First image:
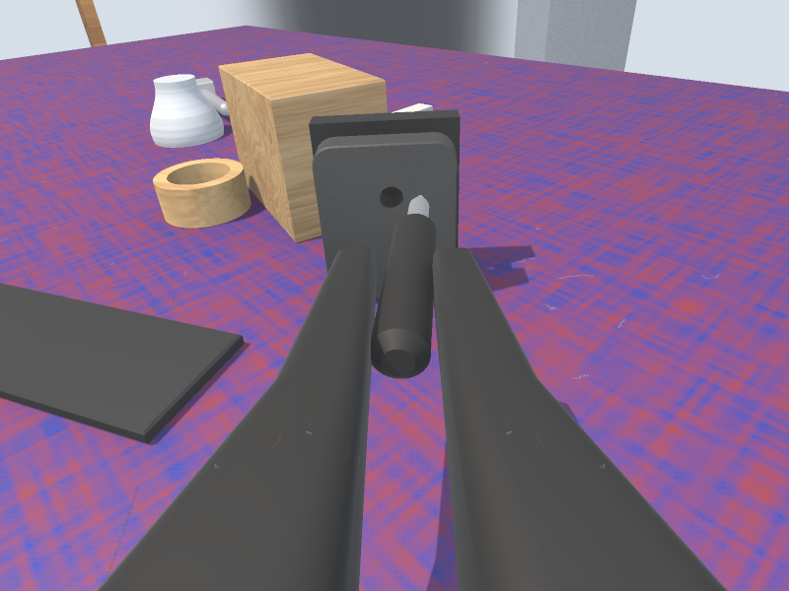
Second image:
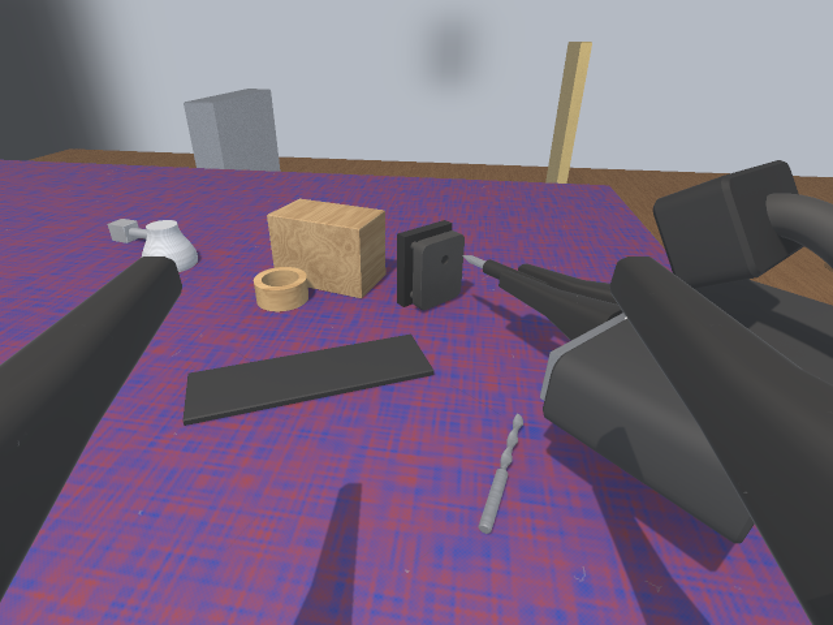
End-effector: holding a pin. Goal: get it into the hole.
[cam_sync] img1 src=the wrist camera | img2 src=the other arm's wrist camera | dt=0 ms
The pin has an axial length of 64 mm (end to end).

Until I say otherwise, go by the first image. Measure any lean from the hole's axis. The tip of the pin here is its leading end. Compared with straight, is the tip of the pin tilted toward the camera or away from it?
The tip is tilted 3.1° away from the camera.

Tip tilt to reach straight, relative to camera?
3.1° toward the camera.

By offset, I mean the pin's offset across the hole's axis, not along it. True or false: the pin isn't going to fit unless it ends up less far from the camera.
False

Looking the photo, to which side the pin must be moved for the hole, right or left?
Left

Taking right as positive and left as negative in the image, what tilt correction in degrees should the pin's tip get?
-4.6°
